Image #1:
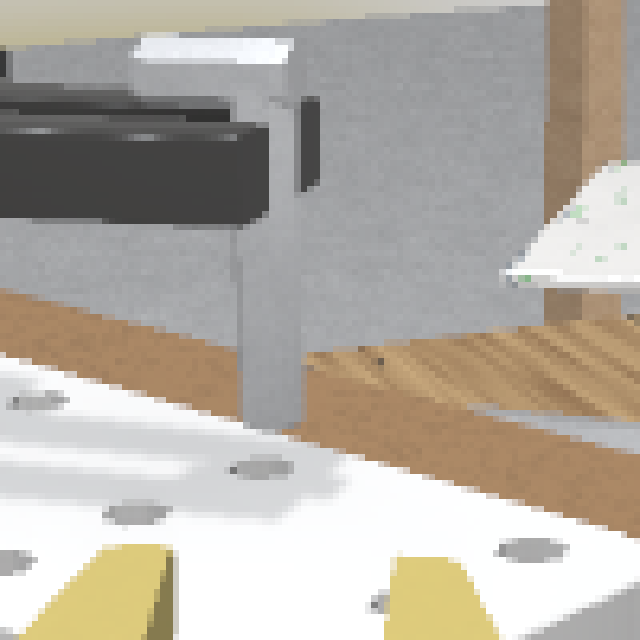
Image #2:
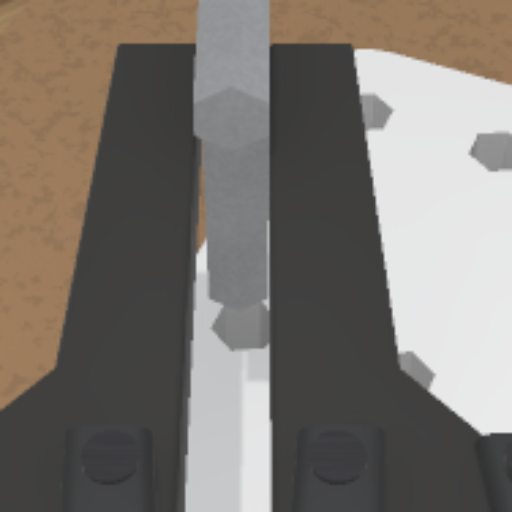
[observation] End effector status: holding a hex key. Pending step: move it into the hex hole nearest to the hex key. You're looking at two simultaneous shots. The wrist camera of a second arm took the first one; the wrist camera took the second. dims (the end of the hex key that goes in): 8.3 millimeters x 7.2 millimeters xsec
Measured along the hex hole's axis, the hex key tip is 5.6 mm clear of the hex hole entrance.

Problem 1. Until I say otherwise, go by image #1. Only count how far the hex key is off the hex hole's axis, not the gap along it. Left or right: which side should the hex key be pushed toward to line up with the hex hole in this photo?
left
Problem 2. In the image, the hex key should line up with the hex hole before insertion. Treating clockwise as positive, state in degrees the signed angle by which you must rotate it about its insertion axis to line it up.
+23°
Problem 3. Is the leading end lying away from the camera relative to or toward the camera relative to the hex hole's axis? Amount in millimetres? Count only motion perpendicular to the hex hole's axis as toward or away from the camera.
0 mm
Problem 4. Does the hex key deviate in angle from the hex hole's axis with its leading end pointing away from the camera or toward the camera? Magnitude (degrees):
0 deg
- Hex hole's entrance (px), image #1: (262, 468)
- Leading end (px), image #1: (272, 422)
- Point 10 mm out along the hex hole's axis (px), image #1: (259, 388)
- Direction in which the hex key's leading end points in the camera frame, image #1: [0.01, 0.92, 0.38]
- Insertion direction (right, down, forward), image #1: [0.01, 0.92, 0.38]
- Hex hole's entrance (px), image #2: (245, 324)
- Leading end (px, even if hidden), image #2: (238, 287)
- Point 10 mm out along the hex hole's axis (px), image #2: (244, 271)
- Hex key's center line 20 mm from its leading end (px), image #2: (236, 171)
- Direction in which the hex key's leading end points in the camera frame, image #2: [0.00, 0.75, 0.66]
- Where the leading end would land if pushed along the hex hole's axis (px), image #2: (239, 317)
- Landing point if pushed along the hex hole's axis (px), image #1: (274, 467)
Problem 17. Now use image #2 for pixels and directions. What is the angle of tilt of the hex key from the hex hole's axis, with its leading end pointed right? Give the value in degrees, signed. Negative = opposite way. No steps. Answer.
0
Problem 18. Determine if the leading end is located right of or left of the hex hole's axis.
Left
